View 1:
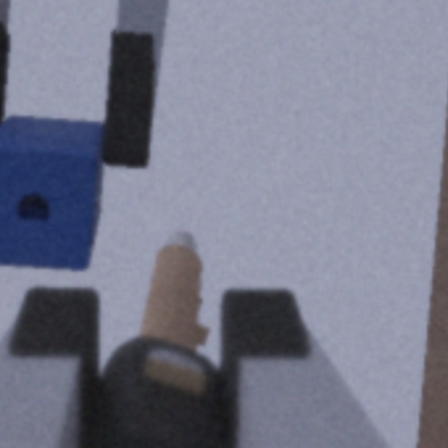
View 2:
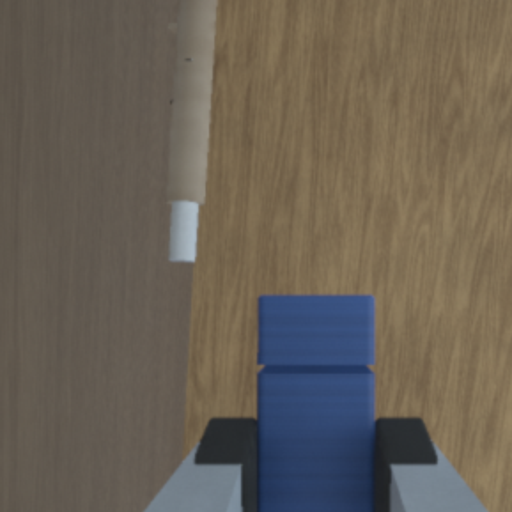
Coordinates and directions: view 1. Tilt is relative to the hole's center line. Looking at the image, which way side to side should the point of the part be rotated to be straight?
Left
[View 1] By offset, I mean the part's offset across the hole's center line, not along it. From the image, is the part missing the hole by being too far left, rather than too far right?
No
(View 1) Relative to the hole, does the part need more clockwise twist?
No.
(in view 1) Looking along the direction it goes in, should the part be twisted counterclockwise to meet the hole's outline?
Yes.
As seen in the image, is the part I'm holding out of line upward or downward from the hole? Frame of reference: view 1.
downward
